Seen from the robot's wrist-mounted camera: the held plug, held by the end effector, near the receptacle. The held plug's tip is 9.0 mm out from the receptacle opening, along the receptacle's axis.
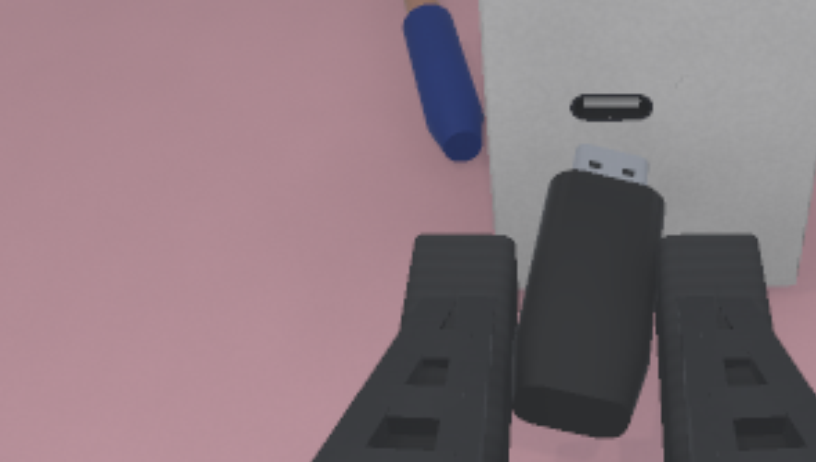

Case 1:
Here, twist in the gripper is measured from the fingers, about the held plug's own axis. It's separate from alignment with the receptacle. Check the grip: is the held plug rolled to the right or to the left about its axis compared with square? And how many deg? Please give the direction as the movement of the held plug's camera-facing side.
right, 12 degrees

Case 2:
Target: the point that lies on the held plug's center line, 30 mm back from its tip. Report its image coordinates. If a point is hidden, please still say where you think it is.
(577, 373)

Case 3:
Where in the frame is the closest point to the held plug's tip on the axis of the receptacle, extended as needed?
(613, 157)

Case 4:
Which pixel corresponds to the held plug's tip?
(612, 156)

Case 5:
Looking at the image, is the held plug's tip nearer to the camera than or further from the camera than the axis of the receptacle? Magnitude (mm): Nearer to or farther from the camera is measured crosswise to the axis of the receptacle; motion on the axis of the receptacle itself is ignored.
0 mm

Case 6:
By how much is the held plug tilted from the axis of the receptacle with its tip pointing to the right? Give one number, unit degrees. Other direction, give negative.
7

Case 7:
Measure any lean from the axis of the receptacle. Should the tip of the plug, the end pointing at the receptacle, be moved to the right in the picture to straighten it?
No

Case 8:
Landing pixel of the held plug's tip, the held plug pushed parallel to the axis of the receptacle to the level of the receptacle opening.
(611, 107)

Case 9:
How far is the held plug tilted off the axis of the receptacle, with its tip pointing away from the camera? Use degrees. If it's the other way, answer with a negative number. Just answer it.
-1

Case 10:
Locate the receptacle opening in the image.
(611, 107)

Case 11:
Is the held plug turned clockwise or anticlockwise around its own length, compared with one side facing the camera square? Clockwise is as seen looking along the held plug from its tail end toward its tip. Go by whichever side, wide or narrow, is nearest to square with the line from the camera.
clockwise

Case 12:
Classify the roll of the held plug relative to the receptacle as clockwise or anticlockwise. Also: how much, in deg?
clockwise, 12 degrees

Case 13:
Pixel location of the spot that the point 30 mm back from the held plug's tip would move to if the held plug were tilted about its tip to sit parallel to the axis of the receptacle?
(618, 370)

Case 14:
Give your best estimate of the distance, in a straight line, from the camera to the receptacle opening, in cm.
12.6 cm
